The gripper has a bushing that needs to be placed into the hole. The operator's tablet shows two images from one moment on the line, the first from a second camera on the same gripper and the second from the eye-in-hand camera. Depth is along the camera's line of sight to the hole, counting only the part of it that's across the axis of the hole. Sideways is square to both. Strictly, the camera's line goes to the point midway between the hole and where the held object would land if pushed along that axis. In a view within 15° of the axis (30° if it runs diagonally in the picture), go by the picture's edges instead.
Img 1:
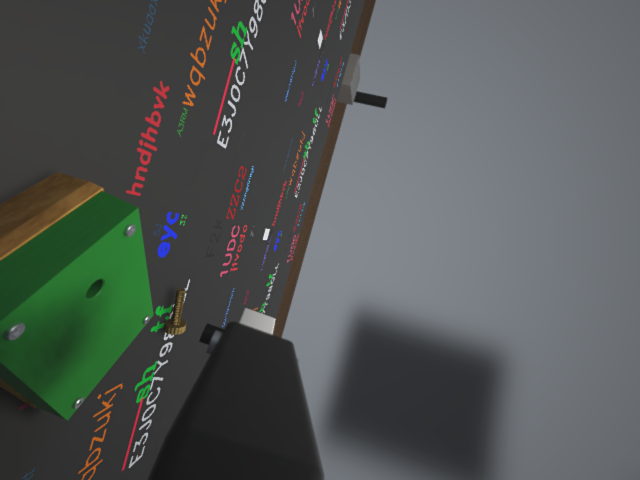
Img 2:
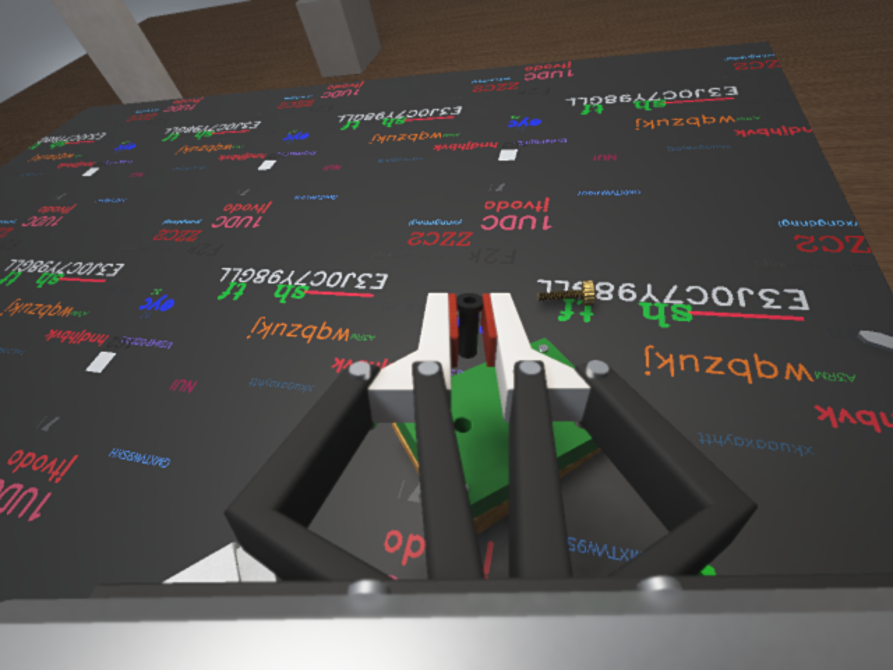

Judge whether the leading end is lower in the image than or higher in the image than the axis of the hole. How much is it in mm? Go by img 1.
higher, 1.7 mm
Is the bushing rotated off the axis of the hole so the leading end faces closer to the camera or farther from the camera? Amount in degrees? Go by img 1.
closer, 5°
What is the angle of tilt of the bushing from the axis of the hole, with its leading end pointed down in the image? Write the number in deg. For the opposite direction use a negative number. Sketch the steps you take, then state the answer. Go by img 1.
Leading end at [203, 332]
10 mm back along its center line: [233, 342]
If it were straight, that would be at [231, 345]
The difference has a component of 3.3 px up in the image
At about 3.35 px/mm, that's 3.3 / 3.35 = 1.0 mm
Its back end leans asin(1.0 / 10) = 6° that way, so its leading end points down in the image
So: 6
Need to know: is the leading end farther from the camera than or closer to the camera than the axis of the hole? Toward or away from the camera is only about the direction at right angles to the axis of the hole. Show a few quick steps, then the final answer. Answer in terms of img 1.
Img 1: leading end at [203, 332], hole at [95, 289]
Img 2: leading end at [467, 352], hole at [462, 424]
Let g be the gap along the axis, d the offset away from img 1's camera, and s the offset downward in img 1
s ≈ -1.7 mm
In img 1 it looks 32.5 mm out along the axis: 0.89 g + 0.45 d = 32.5
In img 2 it looks -0.4 mm across the axis (right is positive): 0.56 d + 0.83 s = -0.4
Solving: g = 35.6 mm, d = 1.8 mm
So: farther
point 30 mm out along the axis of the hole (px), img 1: [183, 329]
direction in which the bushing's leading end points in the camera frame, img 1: [-0.92, -0.37, -0.14]
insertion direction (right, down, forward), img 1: [-0.91, -0.42, -0.01]
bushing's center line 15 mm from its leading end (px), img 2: [469, 312]
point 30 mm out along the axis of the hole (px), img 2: [467, 370]
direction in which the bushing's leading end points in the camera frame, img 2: [0.00, 0.80, 0.60]
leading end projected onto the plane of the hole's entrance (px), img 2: [462, 418]
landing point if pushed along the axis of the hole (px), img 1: [102, 285]
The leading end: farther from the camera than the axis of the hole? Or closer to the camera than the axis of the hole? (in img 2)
farther
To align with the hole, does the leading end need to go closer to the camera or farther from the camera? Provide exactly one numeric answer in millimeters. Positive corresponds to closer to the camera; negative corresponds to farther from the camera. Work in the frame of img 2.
2.6
